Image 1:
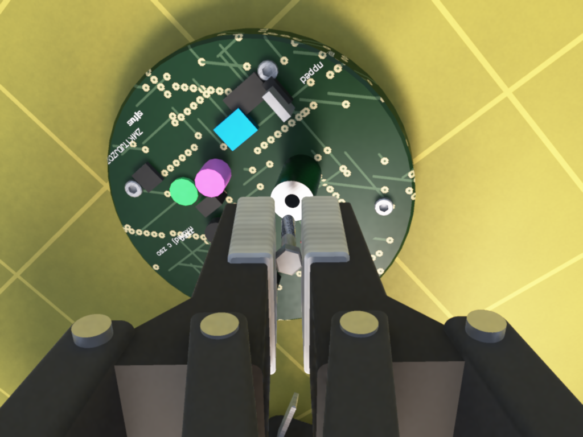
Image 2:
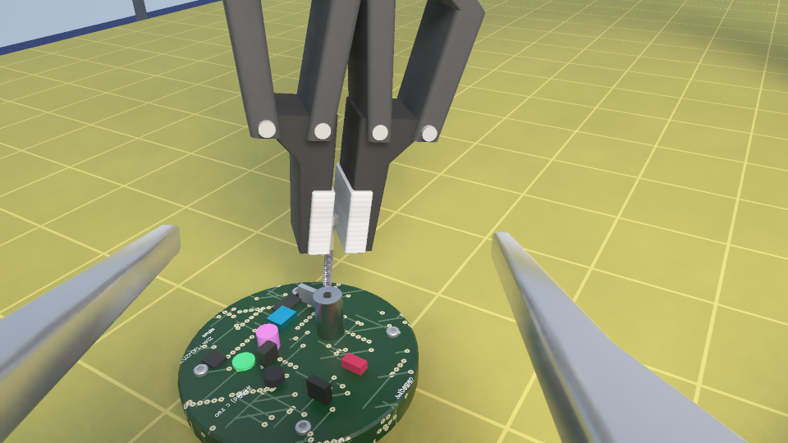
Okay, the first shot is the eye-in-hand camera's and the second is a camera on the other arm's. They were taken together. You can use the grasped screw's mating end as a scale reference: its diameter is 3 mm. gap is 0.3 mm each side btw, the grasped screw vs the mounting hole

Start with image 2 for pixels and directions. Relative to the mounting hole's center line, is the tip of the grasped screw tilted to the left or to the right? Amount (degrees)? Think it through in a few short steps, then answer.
Tip at (327, 284)
10 mm back along its center line: (328, 257)
If it were straight, that would be at (325, 260)
The difference has a component of 4.0 px to the right
At about 3.03 px/mm, that's 4.0 / 3.03 = 1.3 mm
Its tail end leans asin(1.3 / 10) = 7° that way, so its tip points to the left
Answer: Left, 7°
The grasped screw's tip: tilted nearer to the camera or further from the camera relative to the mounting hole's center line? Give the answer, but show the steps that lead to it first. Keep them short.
Tip at (327, 284)
10 mm back along its center line: (328, 257)
If it were straight, that would be at (325, 260)
The difference has a component of 3.3 px further from the camera
At about 1.71 px/mm, that's 3.3 / 1.71 = 1.9 mm
Its tail end leans asin(1.9 / 10) = 11° that way, so its tip points nearer to the camera
Answer: Nearer
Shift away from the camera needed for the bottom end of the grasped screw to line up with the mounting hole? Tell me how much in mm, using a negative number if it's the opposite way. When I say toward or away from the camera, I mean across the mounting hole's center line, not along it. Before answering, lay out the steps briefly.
Image 2: tip at (327, 284), mounting hole at (327, 295)
Image 1: tip at (288, 220), mounting hole at (292, 201)
Let g be the gap along the axis, d the offset away from image 2's camera, and s the offset to the right in image 2
s ≈ 0.2 mm
In image 2 it looks 3.5 mm out along the axis: 0.79 g + 0.61 d = 3.5
In image 1 it looks 4.3 mm out along the axis: 0.46 g - 0.88 d - 0.15 s = 4.3
Solving: g = 5.9 mm, d = -1.9 mm
Answer: 1.9
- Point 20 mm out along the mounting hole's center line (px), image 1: (277, 244)
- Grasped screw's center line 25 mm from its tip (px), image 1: (288, 262)
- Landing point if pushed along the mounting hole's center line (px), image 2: (328, 298)
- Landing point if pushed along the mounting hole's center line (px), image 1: (292, 208)
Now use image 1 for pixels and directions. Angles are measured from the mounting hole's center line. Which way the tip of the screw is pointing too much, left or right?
It points too much to the left.
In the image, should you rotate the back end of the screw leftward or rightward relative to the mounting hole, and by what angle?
Leftward, 6°
